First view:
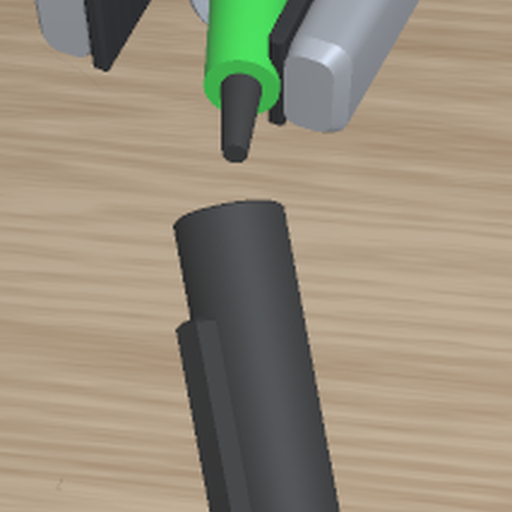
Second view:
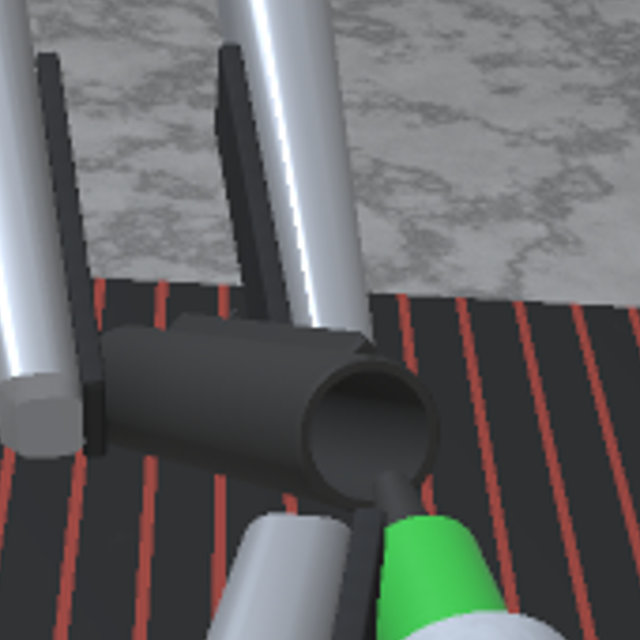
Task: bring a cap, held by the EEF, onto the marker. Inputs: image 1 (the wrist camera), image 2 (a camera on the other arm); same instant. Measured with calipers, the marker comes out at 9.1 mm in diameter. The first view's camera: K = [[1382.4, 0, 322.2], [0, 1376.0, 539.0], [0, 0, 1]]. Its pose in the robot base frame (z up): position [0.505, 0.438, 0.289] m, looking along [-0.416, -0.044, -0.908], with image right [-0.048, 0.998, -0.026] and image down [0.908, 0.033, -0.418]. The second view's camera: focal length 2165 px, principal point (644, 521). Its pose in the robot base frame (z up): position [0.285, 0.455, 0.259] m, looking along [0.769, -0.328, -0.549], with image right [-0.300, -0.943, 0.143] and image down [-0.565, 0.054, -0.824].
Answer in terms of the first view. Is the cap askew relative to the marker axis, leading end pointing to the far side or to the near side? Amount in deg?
near side, 26°

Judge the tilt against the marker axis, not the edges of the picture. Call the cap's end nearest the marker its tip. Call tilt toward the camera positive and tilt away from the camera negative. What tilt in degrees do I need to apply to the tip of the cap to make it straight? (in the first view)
-26°

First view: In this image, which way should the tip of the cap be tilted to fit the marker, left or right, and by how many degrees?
Right, 16 degrees

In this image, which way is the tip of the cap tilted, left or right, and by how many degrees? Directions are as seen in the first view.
Left, 16 degrees

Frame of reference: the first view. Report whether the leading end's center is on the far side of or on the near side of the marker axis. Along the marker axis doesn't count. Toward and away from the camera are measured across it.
far side

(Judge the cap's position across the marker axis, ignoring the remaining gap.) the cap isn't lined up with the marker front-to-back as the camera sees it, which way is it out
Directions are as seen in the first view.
back, away from the camera
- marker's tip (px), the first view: (234, 154)
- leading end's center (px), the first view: (228, 214)
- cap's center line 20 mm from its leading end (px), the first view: (263, 405)
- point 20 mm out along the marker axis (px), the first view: (219, 311)
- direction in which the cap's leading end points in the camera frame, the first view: [-0.18, -0.98, -0.03]
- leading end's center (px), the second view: (370, 435)
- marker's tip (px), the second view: (390, 486)
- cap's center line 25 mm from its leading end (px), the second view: (244, 410)
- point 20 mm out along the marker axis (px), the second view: (337, 337)
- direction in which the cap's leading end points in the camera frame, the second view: [0.52, 0.12, -0.84]
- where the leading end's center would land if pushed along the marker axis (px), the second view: (391, 494)
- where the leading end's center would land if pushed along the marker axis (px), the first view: (234, 158)
